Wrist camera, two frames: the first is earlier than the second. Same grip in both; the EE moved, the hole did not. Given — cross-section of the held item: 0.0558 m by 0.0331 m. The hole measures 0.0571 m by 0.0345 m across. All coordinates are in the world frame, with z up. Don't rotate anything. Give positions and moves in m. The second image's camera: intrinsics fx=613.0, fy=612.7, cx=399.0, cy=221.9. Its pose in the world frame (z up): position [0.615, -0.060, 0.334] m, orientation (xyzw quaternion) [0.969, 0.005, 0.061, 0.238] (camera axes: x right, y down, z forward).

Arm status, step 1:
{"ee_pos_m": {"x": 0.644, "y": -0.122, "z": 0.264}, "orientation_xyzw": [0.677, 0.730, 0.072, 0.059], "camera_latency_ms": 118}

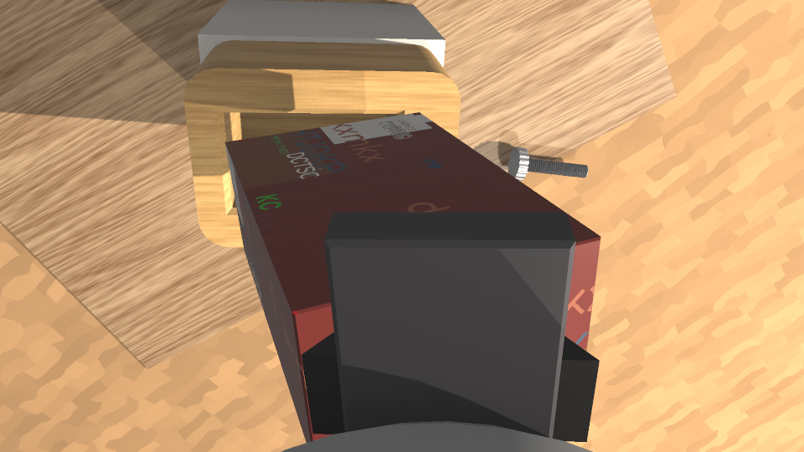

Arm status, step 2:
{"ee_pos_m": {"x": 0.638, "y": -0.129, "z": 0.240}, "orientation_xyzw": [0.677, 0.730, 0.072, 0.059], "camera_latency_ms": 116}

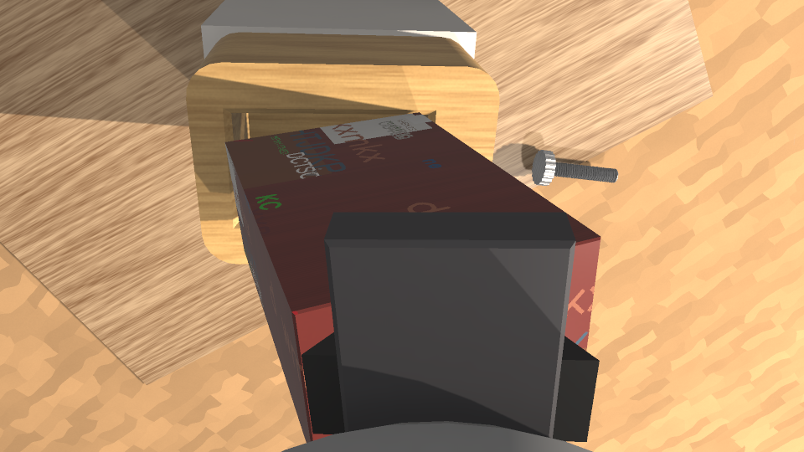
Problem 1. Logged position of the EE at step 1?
{"x": 0.644, "y": -0.122, "z": 0.264}

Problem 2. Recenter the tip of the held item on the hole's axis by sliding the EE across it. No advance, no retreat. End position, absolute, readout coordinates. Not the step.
{"x": 0.638, "y": -0.129, "z": 0.240}
